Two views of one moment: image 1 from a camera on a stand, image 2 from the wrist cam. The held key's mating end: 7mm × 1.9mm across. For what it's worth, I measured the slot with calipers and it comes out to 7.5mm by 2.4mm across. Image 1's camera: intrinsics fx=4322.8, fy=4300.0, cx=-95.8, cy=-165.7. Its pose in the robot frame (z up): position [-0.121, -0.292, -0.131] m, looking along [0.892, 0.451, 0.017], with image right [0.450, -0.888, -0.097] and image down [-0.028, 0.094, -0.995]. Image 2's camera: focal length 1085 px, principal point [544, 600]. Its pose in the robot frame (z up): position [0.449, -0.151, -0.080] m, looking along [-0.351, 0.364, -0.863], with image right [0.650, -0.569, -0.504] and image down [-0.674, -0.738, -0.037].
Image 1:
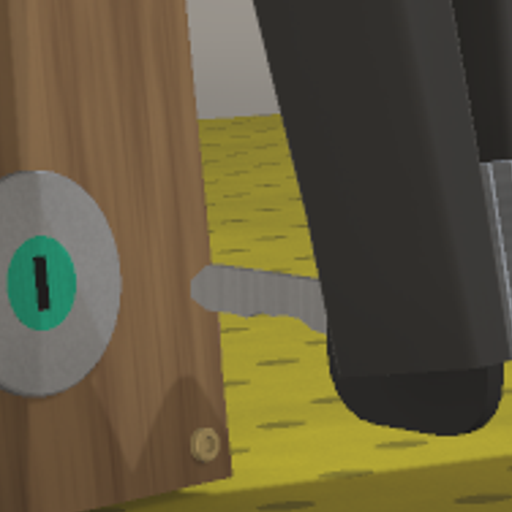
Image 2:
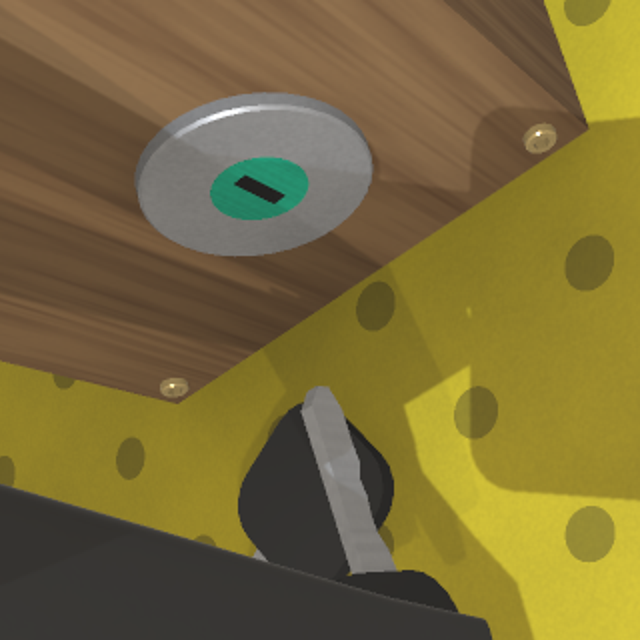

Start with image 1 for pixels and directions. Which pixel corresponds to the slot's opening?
[41, 283]
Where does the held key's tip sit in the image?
[195, 288]
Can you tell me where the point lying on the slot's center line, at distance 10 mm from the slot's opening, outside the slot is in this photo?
[92, 283]
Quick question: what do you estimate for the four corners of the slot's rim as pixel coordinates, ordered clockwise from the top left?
[32, 257], [45, 254], [50, 309], [38, 311]
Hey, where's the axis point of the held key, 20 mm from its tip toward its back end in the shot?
[304, 304]
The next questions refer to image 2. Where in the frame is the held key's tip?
[317, 389]
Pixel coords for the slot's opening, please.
[260, 189]
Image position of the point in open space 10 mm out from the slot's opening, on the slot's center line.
[278, 254]
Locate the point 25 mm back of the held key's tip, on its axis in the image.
[376, 573]
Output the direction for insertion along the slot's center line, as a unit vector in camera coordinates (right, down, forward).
[-0.29, -0.93, 0.21]
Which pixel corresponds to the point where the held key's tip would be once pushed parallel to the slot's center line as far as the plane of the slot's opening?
[263, 191]
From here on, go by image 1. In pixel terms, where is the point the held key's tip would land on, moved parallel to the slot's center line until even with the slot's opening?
[41, 288]
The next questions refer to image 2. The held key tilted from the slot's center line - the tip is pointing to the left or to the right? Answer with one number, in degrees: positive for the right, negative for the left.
-2
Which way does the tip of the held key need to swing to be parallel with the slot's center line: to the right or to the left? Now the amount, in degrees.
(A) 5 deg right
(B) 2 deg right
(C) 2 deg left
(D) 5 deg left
B
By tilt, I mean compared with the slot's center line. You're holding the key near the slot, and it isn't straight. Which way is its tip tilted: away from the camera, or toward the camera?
toward
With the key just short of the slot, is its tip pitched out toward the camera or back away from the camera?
Out toward the camera
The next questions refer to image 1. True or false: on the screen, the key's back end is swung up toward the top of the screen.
False
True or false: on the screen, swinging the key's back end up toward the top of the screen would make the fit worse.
False
